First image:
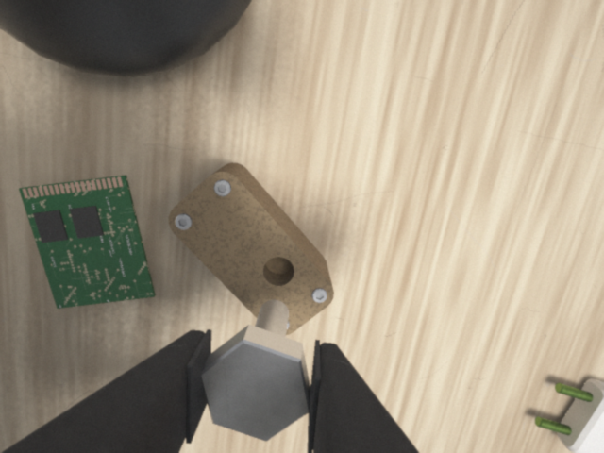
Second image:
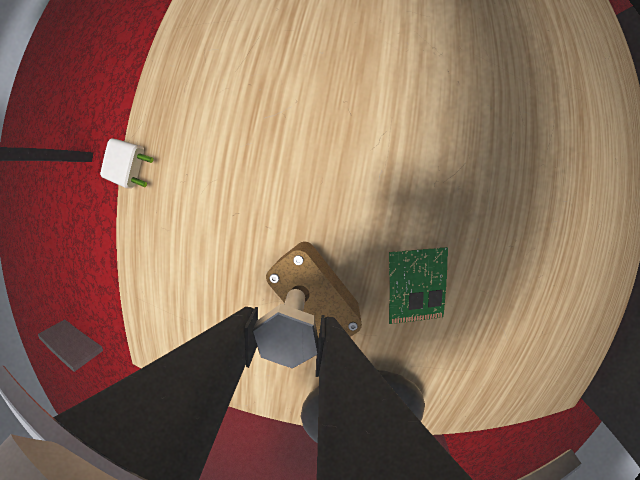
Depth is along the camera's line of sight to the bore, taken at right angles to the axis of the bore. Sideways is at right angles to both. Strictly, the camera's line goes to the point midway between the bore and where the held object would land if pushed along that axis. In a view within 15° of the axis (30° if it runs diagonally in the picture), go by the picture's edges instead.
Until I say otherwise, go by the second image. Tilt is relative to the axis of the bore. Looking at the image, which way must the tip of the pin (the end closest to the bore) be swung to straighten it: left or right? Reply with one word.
right
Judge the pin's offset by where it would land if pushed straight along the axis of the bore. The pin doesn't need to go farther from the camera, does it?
Yes, it does.
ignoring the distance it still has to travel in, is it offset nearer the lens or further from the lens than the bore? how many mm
nearer the lens, 5.9 mm
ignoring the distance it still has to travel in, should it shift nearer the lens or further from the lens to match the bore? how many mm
further from the lens, 5.9 mm
